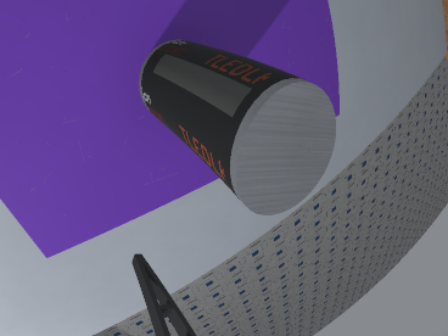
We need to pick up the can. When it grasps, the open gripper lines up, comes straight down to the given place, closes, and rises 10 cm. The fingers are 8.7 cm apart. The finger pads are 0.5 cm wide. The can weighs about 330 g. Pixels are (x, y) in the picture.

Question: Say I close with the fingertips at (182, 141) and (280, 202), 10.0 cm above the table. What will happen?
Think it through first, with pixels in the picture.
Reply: Way in: clear.
The fingers overlap it by 2.2 cm from their tips.
They meet a corner or a slope.
That's too steep for friction to hold.
Answer: It slips out as the fingers close.
